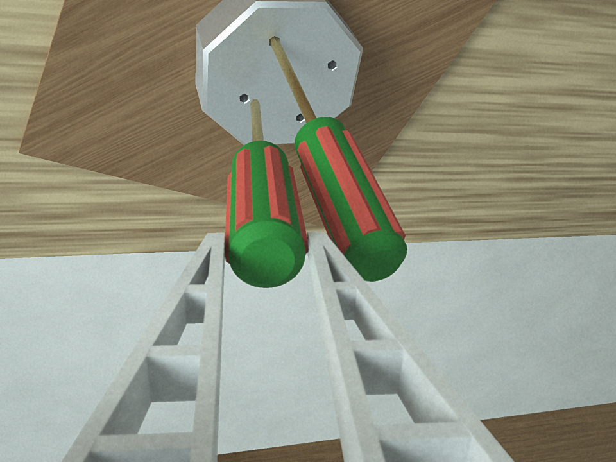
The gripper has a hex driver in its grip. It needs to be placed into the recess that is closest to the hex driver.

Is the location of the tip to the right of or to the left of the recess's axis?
Right
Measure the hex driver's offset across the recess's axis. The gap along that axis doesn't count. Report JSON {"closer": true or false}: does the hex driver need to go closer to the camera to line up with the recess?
{"closer": false}
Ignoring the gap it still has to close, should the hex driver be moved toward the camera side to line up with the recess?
No
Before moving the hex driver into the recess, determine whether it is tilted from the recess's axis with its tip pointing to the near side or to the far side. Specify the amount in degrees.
20° to the far side
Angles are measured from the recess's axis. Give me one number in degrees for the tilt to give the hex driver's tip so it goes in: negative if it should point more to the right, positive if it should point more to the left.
+5°
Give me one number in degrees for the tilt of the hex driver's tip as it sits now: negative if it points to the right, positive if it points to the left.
-5°
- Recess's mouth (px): (244, 98)
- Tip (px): (255, 103)
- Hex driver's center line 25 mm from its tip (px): (256, 120)
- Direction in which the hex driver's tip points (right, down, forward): [-0.08, -0.47, 0.88]
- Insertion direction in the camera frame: [-0.25, -0.69, 0.68]
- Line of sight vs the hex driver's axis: 16°
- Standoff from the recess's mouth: 12 mm
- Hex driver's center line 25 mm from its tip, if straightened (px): (266, 135)
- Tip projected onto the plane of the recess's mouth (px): (249, 89)
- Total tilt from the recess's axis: 20°
